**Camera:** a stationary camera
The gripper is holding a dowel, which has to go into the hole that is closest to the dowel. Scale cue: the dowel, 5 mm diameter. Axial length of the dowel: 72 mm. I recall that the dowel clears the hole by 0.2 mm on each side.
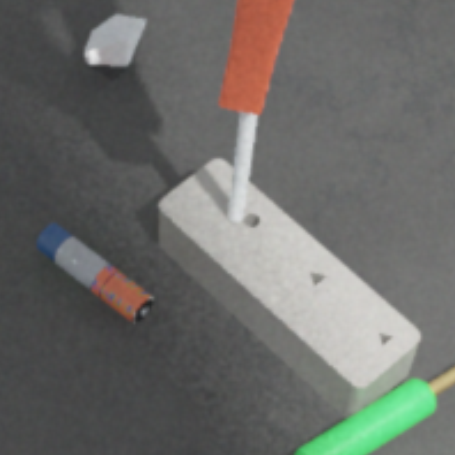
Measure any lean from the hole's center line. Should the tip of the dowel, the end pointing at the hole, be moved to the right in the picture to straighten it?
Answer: Yes
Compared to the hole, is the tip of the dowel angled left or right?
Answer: Left.
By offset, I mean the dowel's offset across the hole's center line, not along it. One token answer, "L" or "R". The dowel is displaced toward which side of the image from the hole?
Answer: L
